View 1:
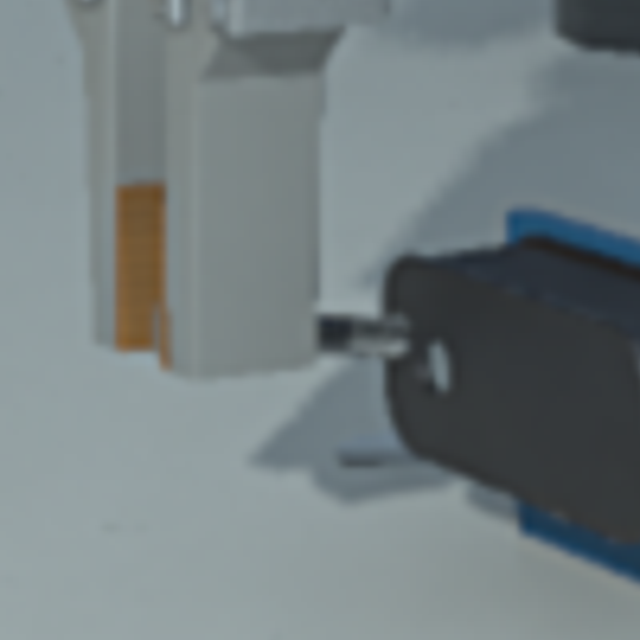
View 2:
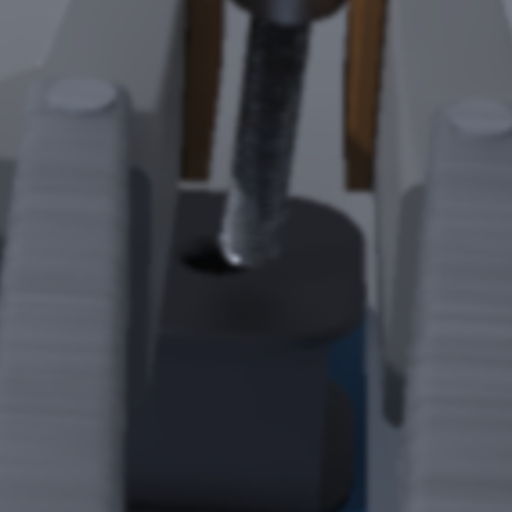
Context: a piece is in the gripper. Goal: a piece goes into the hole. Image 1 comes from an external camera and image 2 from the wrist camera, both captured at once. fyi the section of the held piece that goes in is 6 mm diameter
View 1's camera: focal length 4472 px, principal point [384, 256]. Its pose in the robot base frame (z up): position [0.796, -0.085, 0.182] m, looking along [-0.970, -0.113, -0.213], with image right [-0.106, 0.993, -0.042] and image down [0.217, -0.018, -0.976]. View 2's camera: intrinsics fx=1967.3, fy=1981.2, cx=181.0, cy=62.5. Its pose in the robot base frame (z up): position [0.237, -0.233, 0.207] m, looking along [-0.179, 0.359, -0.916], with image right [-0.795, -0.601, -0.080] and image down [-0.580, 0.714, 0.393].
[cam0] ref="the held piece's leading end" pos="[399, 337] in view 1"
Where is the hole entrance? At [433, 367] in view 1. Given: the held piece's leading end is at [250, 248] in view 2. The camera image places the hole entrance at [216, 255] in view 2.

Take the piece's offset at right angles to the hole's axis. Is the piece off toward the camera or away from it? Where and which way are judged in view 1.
away

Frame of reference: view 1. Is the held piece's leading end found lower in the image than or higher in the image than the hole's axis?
Higher

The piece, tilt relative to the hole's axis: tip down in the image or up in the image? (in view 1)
Down
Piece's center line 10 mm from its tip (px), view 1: [335, 334]
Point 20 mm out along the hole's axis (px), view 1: [308, 389]
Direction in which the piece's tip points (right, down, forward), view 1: [0.90, 0.04, 0.44]
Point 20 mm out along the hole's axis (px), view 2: [224, 73]
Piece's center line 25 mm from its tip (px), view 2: [279, 35]
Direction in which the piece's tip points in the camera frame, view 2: [-0.08, 0.83, 0.55]
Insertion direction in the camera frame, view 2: [-0.03, 0.92, 0.40]
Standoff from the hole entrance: 0.33 cm
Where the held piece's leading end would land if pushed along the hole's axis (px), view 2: [249, 277]
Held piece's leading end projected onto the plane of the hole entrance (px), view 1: [419, 334]

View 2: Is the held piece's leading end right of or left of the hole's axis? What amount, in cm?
Right, 0.34 cm

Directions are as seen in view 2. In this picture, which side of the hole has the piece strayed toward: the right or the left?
It has strayed toward the right.
